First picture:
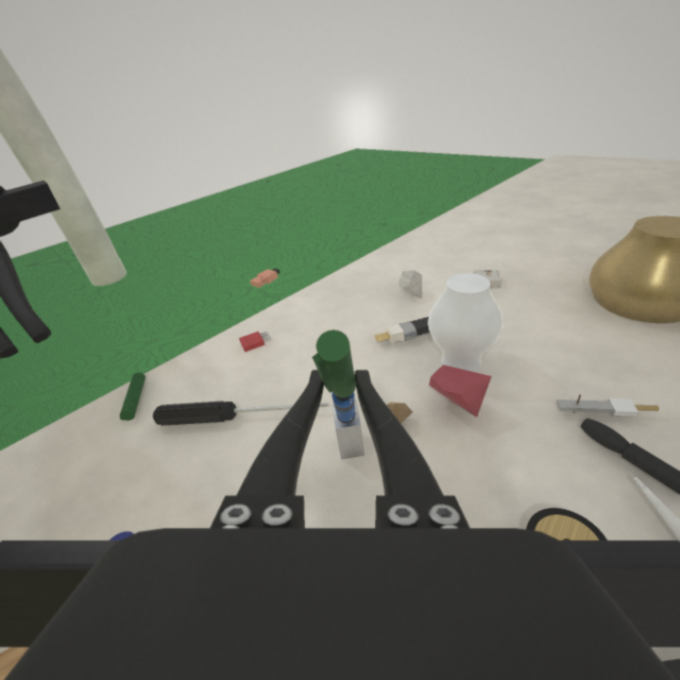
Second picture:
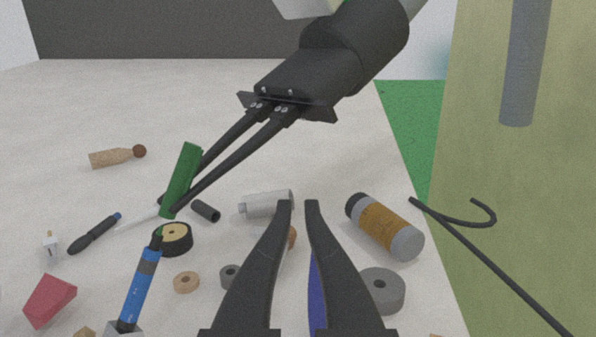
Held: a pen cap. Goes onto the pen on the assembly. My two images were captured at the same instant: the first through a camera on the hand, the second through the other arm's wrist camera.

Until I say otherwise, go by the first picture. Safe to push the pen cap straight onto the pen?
No. Swing the pen cap's back end 2° to the right, pivoting on its leading end. Move the pen cap 1.1 mm to the left and 1.2 mm toward the top of the picture. Then push it straight on.
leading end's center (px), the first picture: (343, 385)
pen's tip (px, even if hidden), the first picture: (341, 386)
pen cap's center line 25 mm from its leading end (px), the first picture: (339, 369)
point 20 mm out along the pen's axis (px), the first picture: (340, 375)
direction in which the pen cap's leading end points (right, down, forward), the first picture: [0.08, 0.38, 0.92]
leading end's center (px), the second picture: (166, 216)
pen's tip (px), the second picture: (162, 225)
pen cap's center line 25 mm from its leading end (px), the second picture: (178, 183)
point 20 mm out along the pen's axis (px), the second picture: (171, 198)
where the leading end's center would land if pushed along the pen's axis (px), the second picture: (163, 225)
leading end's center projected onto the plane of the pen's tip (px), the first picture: (343, 388)
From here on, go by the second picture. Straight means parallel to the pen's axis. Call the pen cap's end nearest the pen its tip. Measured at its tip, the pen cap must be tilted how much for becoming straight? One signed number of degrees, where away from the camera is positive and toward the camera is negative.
-2°
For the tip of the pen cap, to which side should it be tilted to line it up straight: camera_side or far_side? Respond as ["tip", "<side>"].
["tip", "camera_side"]
